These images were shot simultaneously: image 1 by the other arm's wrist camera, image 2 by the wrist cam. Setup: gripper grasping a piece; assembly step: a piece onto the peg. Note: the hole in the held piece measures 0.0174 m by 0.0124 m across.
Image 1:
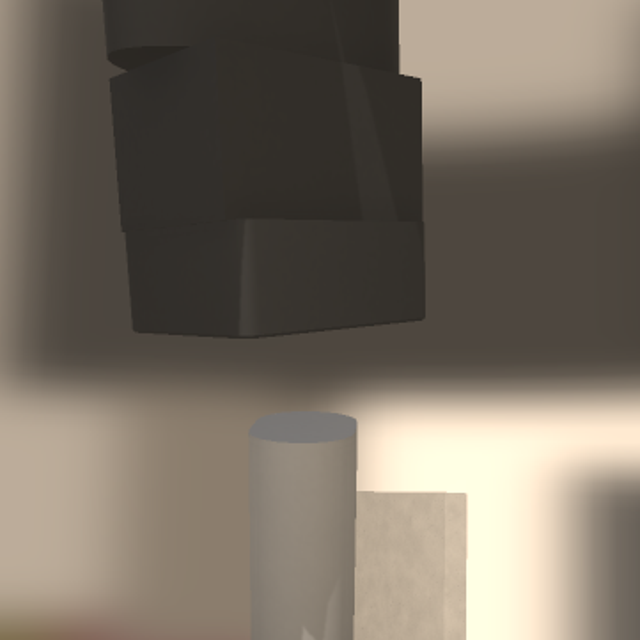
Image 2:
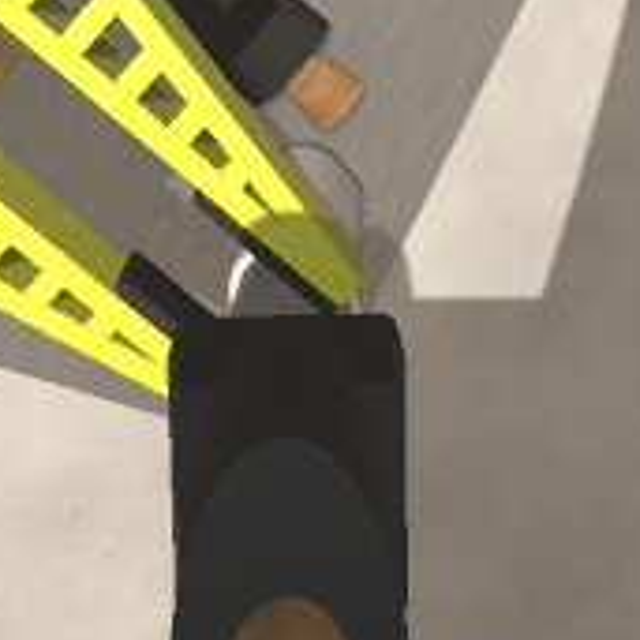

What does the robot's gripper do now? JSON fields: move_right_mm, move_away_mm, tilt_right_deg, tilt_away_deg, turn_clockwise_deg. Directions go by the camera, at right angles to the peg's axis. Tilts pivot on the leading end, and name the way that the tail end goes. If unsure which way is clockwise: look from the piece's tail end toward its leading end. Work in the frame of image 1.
{"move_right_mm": 2.6, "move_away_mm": -0.2, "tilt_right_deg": 2, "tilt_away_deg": -2, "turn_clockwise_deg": -41}
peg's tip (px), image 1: (304, 425)
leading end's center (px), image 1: (280, 326)
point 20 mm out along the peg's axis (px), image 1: (305, 243)
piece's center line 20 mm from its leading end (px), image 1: (272, 134)
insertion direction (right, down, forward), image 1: [-0.01, 0.98, 0.22]
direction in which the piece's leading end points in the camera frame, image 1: [0.04, 0.98, 0.19]
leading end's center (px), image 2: (288, 446)
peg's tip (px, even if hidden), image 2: (275, 428)
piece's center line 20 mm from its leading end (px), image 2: (289, 522)
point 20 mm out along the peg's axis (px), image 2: (264, 499)
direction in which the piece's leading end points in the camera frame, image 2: [-0.01, -0.17, 0.98]
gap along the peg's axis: 11 mm
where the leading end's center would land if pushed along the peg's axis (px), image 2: (293, 410)
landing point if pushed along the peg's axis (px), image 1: (281, 425)
